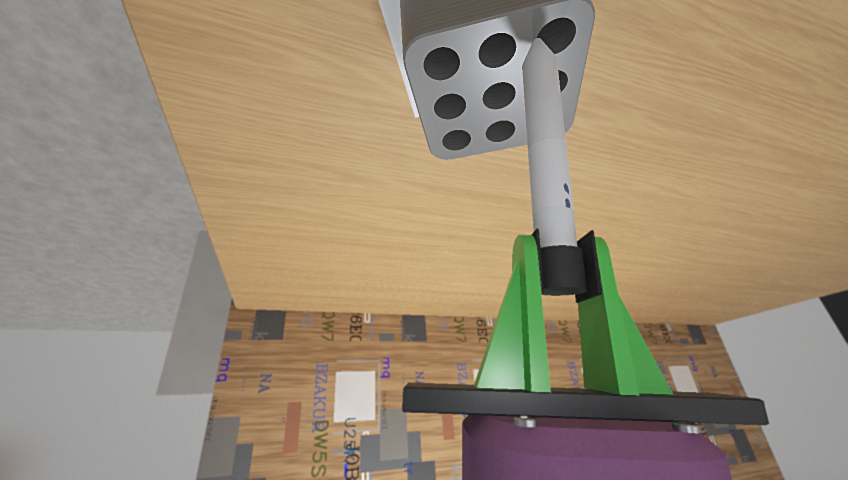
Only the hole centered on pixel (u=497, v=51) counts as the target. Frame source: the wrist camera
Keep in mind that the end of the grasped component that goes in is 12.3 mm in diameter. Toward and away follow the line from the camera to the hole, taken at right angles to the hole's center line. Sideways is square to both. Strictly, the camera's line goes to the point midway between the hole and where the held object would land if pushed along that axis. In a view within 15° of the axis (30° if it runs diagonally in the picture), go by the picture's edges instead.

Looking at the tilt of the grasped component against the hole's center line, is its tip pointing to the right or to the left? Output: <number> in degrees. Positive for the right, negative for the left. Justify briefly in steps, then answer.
Tip at (537, 41)
50 mm back along its center line: (547, 156)
If it were straight, that would be at (571, 139)
The difference has a component of 26.9 px to the left
At about 3.36 px/mm, that's 26.9 / 3.36 = 8.0 mm
Its back end leans asin(8.0 / 50) = 9° that way, so its tip points to the right
Answer: 9

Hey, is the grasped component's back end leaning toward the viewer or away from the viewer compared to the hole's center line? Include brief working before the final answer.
If it were straight, the grasped component would be seen about 38° from end-on
It's seen about 44° from end-on
Its back end leans 44 - 38 = 6° away from the viewer, so its tip points toward the viewer
Answer: Away

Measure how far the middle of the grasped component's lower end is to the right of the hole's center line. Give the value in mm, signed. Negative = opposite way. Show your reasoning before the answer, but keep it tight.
Tip at (537, 41), hole at (497, 51)
Gap along the axis ≈ 0.6 mm
Pushed straight in, it lands at (536, 40)
Its miss has a component of 41.6 px to the right
Scale that way ≈ 2.84 px/mm
Offset = 41.6 / 2.84 = 14.6 mm
Answer: 14.6

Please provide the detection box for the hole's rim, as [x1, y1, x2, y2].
[478, 32, 516, 67]

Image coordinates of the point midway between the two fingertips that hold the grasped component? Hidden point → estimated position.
(555, 238)

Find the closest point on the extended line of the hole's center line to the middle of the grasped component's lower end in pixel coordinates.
(497, 52)
